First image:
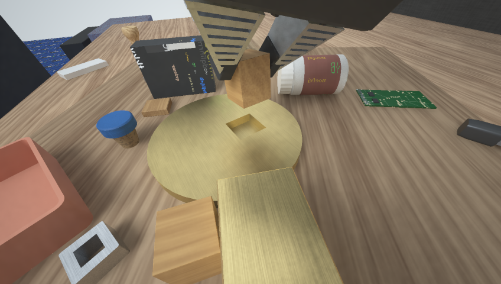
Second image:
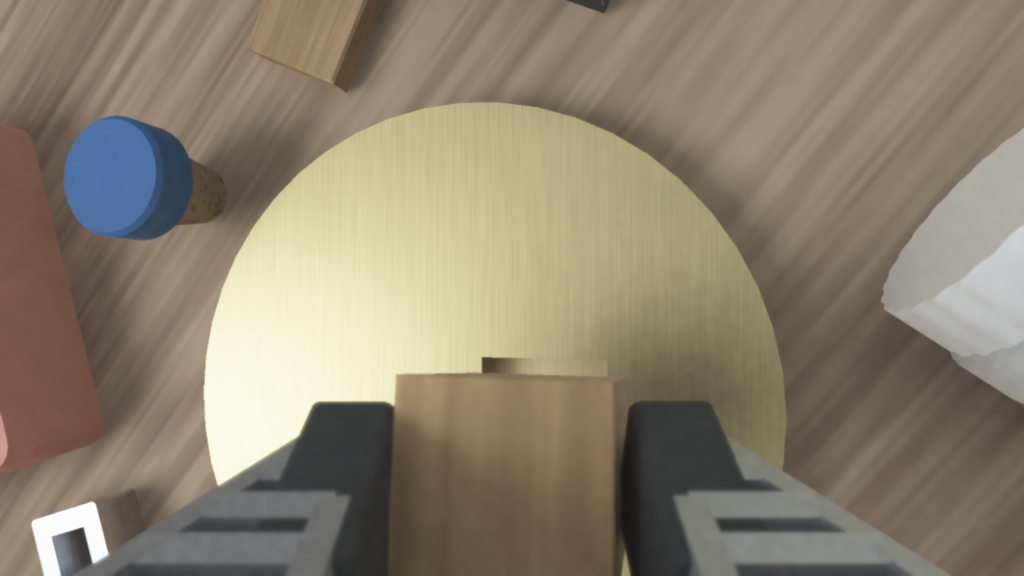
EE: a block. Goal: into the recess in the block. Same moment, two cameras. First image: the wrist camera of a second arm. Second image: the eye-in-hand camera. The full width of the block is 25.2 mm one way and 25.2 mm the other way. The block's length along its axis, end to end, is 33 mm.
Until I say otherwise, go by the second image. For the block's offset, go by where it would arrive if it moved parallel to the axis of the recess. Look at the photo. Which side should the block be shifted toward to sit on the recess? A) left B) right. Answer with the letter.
A

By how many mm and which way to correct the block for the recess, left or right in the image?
5.4 mm left

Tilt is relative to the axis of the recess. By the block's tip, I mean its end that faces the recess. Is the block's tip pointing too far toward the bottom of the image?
Yes

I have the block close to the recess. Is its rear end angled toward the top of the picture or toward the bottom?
Top
